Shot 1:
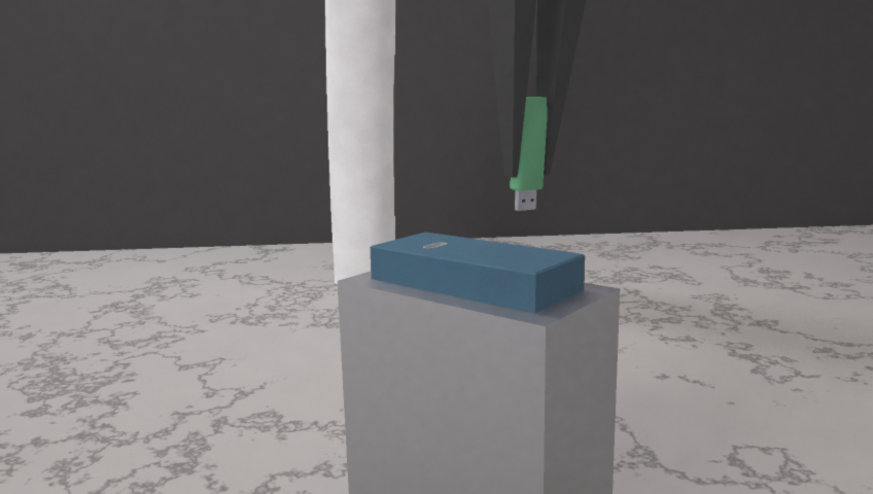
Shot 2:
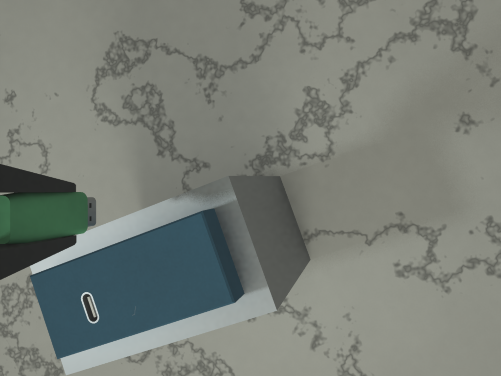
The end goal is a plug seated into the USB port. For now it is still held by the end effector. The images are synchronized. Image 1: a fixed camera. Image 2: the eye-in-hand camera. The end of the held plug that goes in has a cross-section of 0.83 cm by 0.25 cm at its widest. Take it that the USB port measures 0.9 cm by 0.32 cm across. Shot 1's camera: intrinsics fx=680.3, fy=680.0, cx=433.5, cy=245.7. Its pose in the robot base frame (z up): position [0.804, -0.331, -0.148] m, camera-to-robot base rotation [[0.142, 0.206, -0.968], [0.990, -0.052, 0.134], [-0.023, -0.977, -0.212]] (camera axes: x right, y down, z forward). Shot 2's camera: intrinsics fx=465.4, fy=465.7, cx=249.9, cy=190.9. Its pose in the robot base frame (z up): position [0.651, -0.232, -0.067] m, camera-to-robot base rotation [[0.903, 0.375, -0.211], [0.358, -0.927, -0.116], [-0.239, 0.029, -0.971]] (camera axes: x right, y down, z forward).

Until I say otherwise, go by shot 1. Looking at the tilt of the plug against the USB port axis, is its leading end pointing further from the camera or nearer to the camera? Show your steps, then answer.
If it were straight, the plug would be seen about 81° from end-on
It's seen about 79° from end-on
Its rear end leans 81 - 79 = 2° nearer to the camera, so its leading end points further from the camera
Final answer: Further

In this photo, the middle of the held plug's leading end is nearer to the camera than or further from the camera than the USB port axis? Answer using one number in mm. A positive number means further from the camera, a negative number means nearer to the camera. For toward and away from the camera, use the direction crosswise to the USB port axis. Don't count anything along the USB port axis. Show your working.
Shot 1: leading end at [525, 209], USB port at [435, 245]
Shot 2: leading end at [92, 211], USB port at [90, 307]
Let g be the gap along the axis, d the offset away from shot 1's camera, and s the offset to the right in shot 1
s ≈ 29.8 mm
In shot 1 it looks 11.3 mm out along the axis: 0.98 g + 0.21 d - 0.01 s = 11.3
In shot 2 it looks -24.5 mm across the axis (down is positive): -0.86 d - 0.51 s = -24.5
Solving: g = 9.5 mm, d = 10.8 mm
Final answer: 10.8

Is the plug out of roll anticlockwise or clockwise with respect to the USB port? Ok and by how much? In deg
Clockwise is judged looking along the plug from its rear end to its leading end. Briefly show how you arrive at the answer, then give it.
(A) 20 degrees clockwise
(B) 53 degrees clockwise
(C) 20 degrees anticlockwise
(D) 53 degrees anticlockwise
Across its leading end, its midline runs from [515, 210] to [534, 208]
Matched to the USB port, that would run from [518, 211] to [531, 208]
So it's rolled about 20° clockwise
Final answer: A

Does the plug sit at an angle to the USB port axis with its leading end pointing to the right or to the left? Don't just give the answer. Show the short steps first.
Leading end at [525, 209]
30 mm back along its center line: [530, 118]
If it were straight, that would be at [525, 118]
The difference has a component of 4.5 px to the right
At about 3.09 px/mm, that's 4.5 / 3.09 = 1.5 mm
Its rear end leans asin(1.5 / 30) = 3° that way, so its leading end points to the left
Final answer: Left

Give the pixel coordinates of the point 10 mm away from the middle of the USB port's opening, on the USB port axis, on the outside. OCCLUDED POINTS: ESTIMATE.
[434, 215]

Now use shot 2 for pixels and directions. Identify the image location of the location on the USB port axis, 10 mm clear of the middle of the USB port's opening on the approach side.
[70, 317]

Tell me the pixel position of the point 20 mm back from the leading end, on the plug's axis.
[49, 215]

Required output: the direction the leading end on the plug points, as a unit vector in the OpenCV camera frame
[0.19, 0.00, 0.98]

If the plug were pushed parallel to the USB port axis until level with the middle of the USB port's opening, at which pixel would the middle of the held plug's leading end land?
[110, 209]

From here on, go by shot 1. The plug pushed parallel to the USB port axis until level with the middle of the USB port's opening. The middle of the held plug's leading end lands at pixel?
[525, 237]

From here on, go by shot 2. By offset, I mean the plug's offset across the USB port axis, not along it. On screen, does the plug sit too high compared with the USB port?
Yes

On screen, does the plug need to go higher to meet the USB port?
No
